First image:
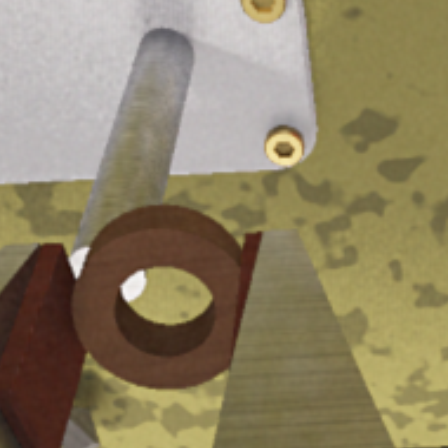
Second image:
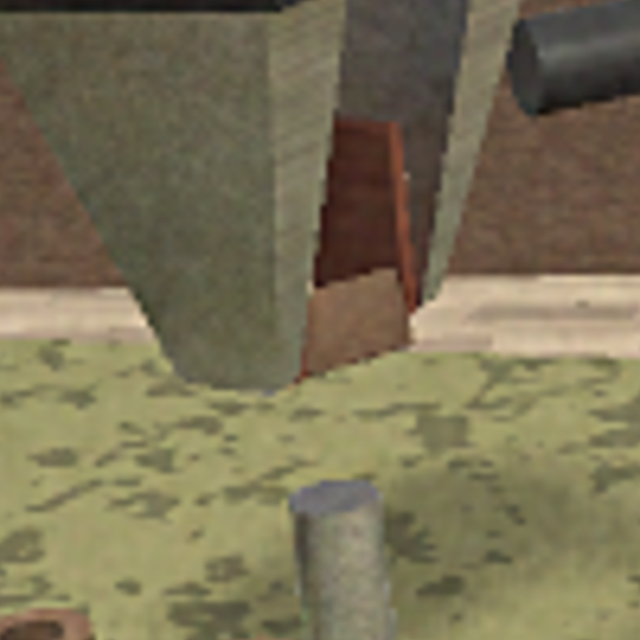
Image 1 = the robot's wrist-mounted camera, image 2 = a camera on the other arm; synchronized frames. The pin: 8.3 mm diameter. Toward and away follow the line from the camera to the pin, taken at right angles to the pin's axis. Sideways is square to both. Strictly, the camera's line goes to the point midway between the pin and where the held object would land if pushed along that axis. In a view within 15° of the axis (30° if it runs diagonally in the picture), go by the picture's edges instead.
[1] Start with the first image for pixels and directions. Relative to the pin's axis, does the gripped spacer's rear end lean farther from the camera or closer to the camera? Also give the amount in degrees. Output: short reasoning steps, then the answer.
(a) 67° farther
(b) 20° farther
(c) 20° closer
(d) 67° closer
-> If it were straight, the gripped spacer would be seen about 42° from end-on
It's seen about 22° from end-on
Its rear end leans 42 - 22 = 20° closer to the camera, so its leading end points farther from the camera
=> c
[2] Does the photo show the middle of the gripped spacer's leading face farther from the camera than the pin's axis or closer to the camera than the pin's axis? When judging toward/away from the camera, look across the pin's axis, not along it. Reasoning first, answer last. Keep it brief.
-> The first image: leading end at (168, 282), pin at (106, 275)
The second image: leading end at (330, 369), pin at (333, 496)
Let g be the gap along the axis, d the offset away from the first image's camera, and s the offset to the right in the first image
s ≈ 6.2 mm
In the first image it looks -1.0 mm out along the axis: 0.68 g + 0.73 d - 0.03 s = -1.0
In the second image it looks 11.8 mm out along the axis: 0.92 g - 0.33 d + 0.19 s = 11.8
Solving: g = 8.4 mm, d = -8.9 mm
=> Closer
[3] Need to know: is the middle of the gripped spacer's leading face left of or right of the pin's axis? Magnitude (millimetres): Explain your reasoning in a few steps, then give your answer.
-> Leading end at (168, 282), pin at (106, 275)
Gap along the axis ≈ 8.4 mm
Pushed straight on, it lands at (178, 230)
Its miss has a component of 60.5 px right
Scale that way ≈ 9.72 px/mm
Offset = 60.5 / 9.72 = 6.2 mm
=> 6.2 mm right
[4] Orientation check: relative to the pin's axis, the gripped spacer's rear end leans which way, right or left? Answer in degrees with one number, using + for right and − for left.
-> 1
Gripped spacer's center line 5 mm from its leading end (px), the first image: (166, 302)
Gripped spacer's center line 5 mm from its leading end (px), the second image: (316, 317)
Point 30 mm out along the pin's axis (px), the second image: (296, 174)
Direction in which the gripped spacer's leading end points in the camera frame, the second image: [0.28, 0.96, 0.09]
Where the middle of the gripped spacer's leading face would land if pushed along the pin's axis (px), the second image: (340, 452)
